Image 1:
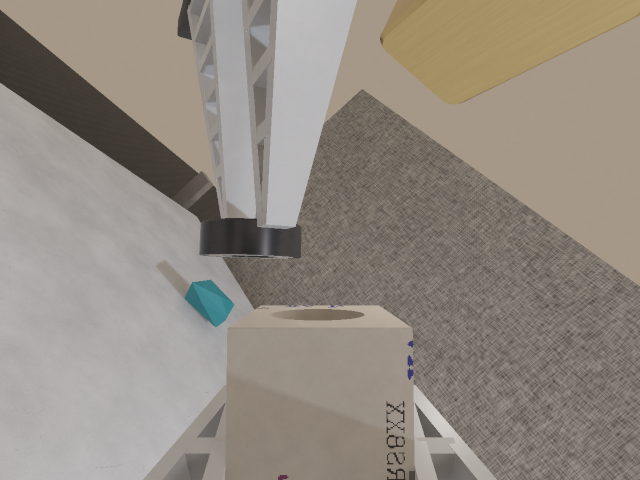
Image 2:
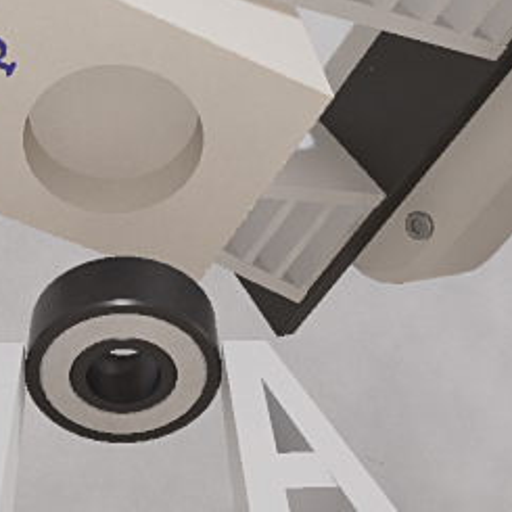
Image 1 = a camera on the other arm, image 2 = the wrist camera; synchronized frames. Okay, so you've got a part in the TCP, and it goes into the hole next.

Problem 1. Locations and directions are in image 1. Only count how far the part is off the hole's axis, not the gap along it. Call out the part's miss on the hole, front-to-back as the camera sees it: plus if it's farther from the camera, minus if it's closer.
-6.5 mm
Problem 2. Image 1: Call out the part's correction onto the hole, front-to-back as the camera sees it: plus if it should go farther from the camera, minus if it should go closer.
+6.5 mm
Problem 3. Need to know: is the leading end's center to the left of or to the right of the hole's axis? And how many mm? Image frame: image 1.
left, 13.4 mm
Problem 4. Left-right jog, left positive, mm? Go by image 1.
-13.4 mm
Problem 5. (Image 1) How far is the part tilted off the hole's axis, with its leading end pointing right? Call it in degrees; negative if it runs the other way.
-1
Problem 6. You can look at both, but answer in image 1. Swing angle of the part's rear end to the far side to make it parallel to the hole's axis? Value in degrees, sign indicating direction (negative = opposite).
-1
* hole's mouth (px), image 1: (317, 314)
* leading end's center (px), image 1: (251, 256)
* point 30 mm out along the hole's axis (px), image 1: (317, 172)
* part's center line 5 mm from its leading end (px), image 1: (252, 230)
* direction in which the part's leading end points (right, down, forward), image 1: [-0.02, 1.00, -0.08]
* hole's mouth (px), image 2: (113, 142)
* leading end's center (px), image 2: (123, 328)
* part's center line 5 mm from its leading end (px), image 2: (123, 367)
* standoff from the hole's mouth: 11.9 mm
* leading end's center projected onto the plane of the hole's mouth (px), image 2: (122, 247)
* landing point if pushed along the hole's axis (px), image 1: (250, 318)
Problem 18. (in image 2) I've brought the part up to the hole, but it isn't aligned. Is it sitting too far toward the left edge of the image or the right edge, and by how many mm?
The right edge, 0.9 mm
